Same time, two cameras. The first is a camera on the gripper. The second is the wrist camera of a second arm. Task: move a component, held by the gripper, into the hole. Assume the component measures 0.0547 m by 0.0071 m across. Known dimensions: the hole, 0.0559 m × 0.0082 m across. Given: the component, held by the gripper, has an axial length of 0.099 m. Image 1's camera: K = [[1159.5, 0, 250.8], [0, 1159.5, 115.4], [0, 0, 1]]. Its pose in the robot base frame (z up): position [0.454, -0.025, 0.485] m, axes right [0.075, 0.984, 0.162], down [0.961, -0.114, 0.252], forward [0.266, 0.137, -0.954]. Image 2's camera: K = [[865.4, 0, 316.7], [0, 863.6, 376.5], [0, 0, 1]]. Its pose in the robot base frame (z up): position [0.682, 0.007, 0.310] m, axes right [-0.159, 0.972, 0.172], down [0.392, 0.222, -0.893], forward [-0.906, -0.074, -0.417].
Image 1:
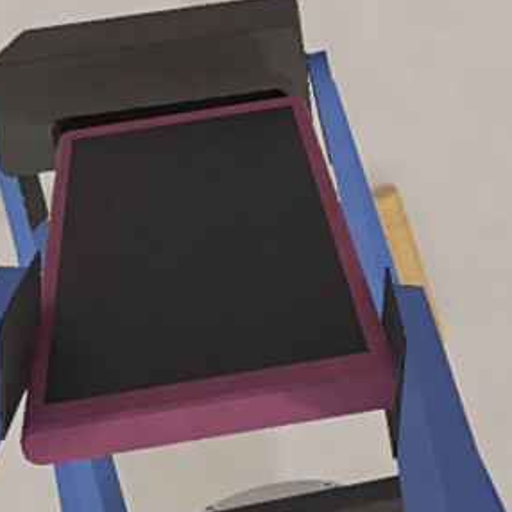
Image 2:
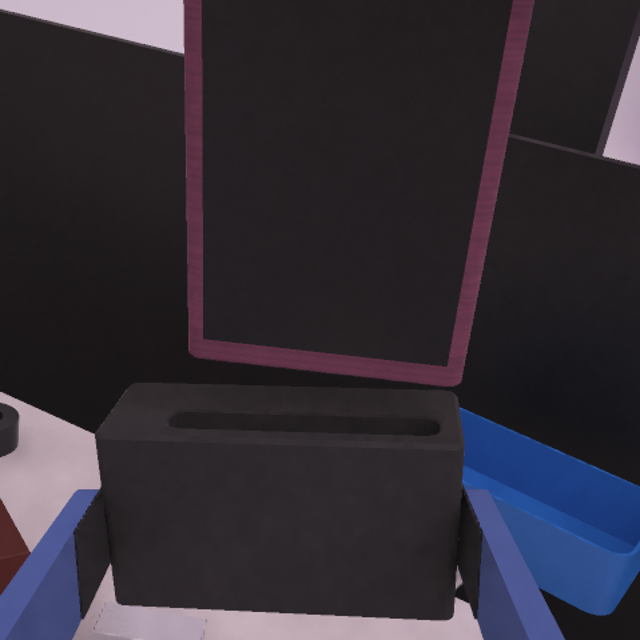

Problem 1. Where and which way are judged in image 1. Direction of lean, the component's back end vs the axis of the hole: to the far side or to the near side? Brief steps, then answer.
Tip at [183, 127]
50 mm back along its center line: [195, 243]
If it were straight, that would be at [161, 205]
The difference has a component of 28.4 px to the far side
At about 5.23 px/mm, that's 28.4 / 5.23 = 5.4 mm
Its back end leans asin(5.4 / 50) = 6° that way, so its tip points to the near side
=> Far side
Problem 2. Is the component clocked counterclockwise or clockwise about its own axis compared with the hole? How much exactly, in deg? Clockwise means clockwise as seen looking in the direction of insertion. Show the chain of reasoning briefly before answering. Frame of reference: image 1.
Across its tip, its midline runs from [63, 146] to [303, 108]
Matched to the hole, that would run from [64, 147] to [302, 107]
So it's rolled about 1° clockwise
=> Clockwise, 1 deg
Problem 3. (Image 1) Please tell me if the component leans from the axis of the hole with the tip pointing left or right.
Left
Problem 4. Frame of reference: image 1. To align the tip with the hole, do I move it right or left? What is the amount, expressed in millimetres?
Left, 3.3 mm
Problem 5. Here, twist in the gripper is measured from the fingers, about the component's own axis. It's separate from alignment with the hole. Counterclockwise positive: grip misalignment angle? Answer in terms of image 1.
+9°
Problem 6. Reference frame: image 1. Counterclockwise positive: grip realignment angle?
-9°
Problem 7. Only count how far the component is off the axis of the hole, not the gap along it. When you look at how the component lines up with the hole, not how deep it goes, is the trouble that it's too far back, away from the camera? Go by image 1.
No
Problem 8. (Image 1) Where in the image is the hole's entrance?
[170, 121]
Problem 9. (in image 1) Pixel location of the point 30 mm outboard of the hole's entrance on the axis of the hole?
[157, 160]
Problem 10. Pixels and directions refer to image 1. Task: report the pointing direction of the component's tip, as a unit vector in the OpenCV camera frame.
[-0.09, -0.41, 0.91]
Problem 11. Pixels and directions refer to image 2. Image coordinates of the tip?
[324, 364]
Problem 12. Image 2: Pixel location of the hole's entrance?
[302, 422]
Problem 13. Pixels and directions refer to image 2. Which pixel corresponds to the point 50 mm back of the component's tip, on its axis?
[345, 116]
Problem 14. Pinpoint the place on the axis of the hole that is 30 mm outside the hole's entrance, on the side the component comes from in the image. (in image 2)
[300, 281]
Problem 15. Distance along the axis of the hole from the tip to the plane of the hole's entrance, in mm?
12.2 mm
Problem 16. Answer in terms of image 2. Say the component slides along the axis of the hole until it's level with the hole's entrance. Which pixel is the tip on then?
[324, 419]
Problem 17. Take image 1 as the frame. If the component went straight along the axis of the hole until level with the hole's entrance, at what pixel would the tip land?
[188, 112]
